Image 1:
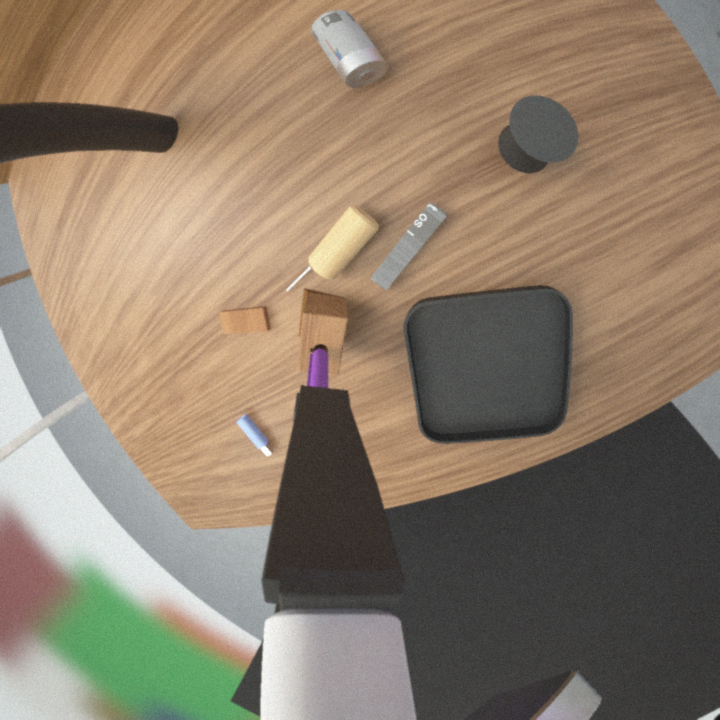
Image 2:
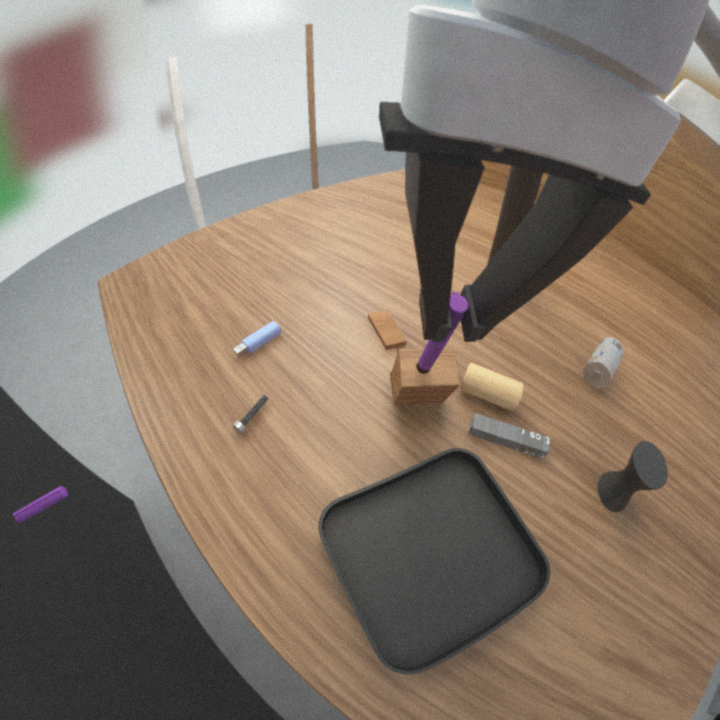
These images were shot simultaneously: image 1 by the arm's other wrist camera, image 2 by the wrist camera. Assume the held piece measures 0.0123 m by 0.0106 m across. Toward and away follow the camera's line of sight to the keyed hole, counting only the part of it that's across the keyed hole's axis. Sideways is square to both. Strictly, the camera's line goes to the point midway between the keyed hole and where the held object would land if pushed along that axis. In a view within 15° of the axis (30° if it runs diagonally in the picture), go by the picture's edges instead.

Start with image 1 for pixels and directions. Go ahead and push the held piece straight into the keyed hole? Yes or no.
Yes. It's lined up and straight, so guide it straight in.
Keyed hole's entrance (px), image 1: (320, 351)
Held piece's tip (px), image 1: (320, 355)
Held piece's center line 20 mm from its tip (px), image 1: (319, 371)
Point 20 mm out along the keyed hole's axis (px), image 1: (319, 365)
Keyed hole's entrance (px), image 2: (423, 366)
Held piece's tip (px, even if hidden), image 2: (425, 363)
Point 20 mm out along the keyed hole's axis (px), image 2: (429, 355)
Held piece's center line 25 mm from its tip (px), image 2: (433, 348)
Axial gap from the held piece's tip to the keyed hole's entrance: 7 mm
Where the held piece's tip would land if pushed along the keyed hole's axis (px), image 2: (423, 366)
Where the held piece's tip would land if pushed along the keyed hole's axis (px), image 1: (320, 351)
